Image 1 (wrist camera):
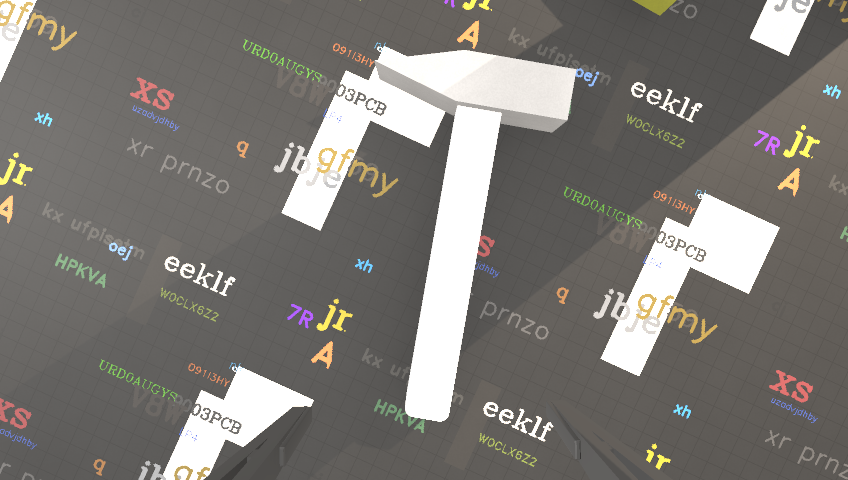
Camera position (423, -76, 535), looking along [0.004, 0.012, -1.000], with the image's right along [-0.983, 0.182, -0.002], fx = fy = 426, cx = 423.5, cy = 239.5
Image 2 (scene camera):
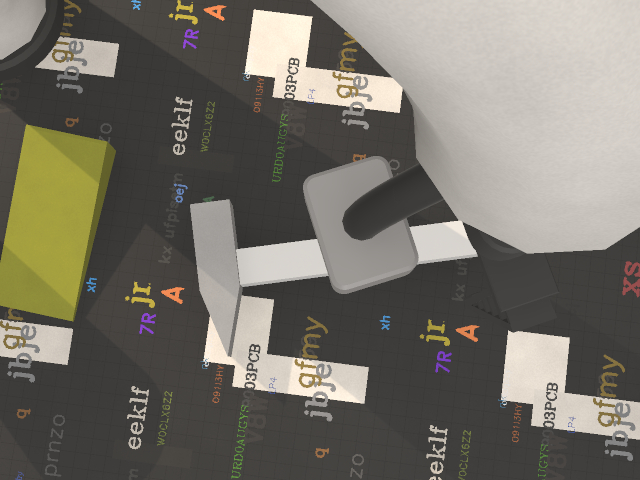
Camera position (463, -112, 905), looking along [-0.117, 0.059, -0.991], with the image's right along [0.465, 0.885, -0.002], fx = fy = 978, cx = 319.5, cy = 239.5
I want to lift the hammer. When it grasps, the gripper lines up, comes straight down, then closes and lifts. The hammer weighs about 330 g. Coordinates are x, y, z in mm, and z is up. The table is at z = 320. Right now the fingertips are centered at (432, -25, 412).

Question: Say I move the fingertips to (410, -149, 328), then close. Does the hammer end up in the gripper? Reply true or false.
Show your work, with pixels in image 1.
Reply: Open fingertips: (354, 81) and (495, 78)
Their height above the table: 8 mm
Way in: a finger hits the hammer at (502, 61).
Answer: false

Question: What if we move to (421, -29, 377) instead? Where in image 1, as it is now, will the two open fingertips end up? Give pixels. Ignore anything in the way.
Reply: (362, 358) and (544, 353)

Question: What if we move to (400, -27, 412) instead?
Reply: (418, 387) and (652, 382)

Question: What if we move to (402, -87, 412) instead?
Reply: (372, 184) and (607, 179)

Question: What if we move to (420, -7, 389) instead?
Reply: (371, 430) and (569, 425)
